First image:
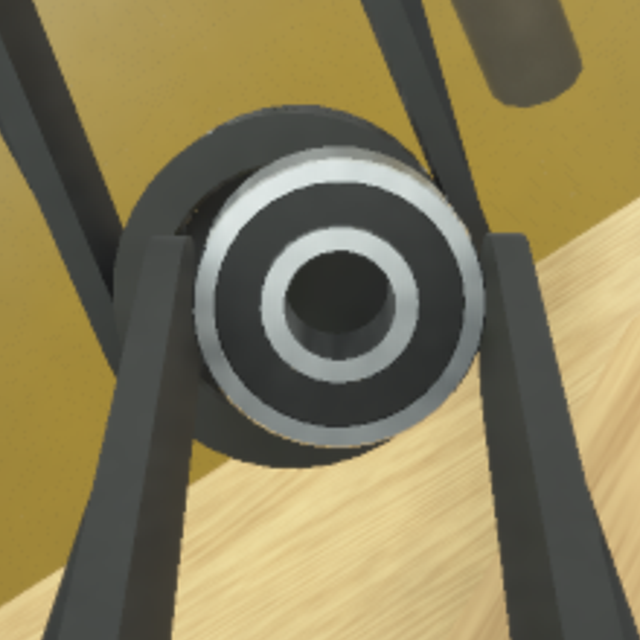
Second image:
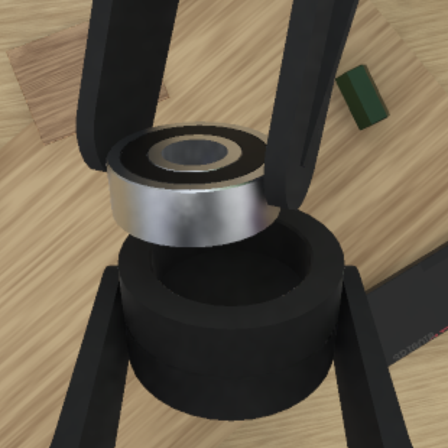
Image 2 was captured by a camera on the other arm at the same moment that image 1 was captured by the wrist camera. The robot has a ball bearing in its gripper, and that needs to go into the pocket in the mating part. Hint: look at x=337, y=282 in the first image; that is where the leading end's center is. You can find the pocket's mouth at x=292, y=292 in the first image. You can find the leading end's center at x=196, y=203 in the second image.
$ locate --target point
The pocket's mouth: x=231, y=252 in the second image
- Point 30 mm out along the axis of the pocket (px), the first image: x=282, y=347
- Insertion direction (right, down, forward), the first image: [0.00, -0.06, 1.00]
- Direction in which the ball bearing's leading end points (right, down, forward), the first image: [-0.03, -0.10, 0.99]
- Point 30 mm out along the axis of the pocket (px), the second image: x=231, y=119
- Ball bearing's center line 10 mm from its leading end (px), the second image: x=194, y=156
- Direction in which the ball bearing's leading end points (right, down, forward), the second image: [0.01, 0.87, 0.48]
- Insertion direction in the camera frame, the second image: [0.00, 0.85, 0.53]
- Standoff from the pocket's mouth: 13 mm
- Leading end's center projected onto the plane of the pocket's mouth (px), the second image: x=198, y=256
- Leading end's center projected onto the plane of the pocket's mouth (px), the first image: x=337, y=264

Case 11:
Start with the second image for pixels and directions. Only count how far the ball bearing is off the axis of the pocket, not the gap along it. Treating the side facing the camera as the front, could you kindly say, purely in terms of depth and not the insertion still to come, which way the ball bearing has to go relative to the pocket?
Toward the back

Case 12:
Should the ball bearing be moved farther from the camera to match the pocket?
Yes

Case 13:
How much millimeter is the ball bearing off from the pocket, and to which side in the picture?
7 mm to the left

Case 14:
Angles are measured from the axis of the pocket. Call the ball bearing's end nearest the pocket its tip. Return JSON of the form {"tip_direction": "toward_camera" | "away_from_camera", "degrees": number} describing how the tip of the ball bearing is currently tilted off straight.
{"tip_direction": "toward_camera", "degrees": 3}

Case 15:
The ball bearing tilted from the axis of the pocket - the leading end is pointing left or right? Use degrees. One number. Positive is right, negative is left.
0

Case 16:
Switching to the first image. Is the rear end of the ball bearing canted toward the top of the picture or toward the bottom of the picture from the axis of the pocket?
Down

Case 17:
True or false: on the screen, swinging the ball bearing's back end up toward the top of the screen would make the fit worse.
False

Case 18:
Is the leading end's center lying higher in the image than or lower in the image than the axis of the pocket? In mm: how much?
Higher, 4 mm

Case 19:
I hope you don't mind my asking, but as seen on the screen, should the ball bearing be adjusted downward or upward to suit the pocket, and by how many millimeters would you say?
Downward, 4 mm
